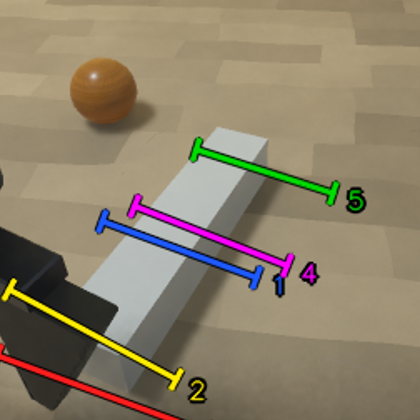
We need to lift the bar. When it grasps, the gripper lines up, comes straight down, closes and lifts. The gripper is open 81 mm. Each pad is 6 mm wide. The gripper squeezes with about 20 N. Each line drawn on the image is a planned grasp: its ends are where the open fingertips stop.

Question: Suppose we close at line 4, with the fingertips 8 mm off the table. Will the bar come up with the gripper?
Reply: Yes
